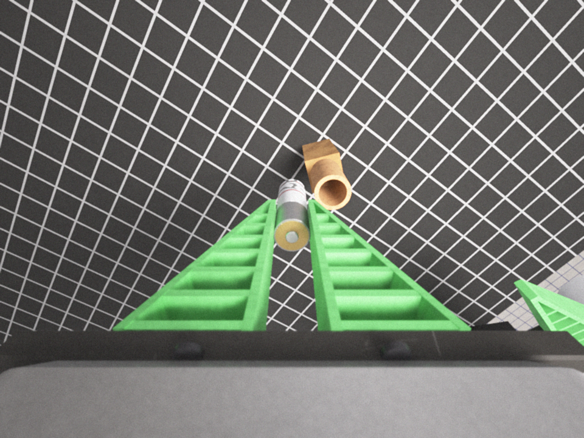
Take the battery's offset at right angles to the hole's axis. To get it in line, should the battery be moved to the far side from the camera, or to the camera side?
To the far side from the camera, 6 mm.
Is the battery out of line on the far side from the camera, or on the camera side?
On the camera side, 6 mm.
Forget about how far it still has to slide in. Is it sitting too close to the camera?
Yes
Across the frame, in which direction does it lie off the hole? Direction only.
left
